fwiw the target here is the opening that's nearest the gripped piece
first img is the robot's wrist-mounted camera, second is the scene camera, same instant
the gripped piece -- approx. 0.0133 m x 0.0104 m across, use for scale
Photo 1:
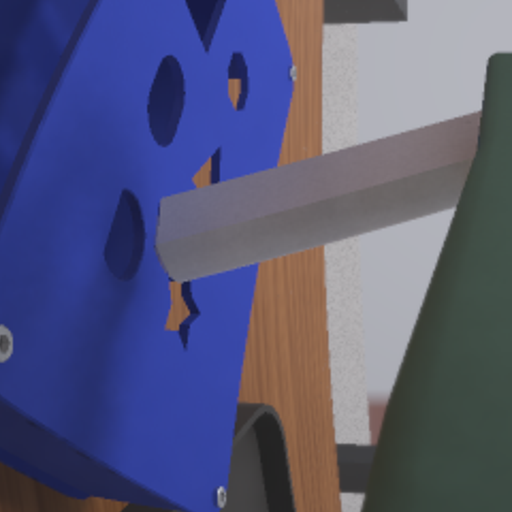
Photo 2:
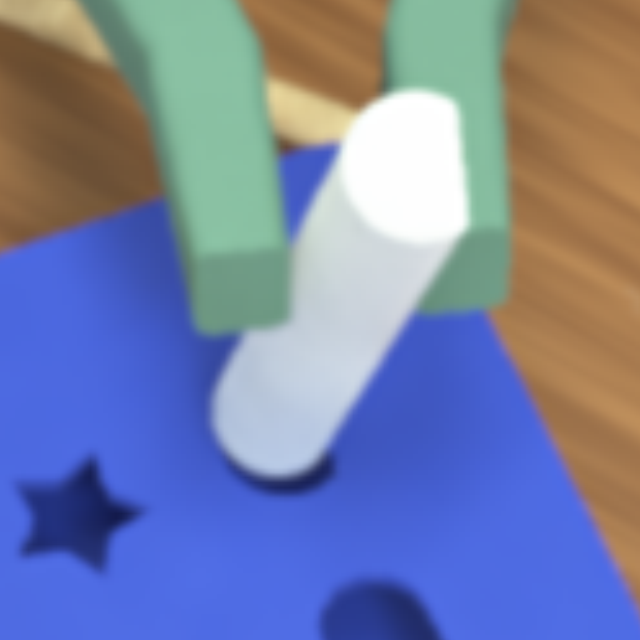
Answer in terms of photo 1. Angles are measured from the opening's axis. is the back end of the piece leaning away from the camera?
yes
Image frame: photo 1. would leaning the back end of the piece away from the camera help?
no
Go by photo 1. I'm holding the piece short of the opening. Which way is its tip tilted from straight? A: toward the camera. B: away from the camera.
A
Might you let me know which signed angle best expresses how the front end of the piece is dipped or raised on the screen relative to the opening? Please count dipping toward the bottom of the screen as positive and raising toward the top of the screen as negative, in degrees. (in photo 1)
+15.5°
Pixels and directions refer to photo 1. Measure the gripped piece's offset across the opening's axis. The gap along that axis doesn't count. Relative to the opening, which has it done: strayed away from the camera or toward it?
away
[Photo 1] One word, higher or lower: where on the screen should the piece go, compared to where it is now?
higher
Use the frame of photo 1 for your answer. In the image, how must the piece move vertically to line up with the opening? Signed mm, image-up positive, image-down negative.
+1 mm
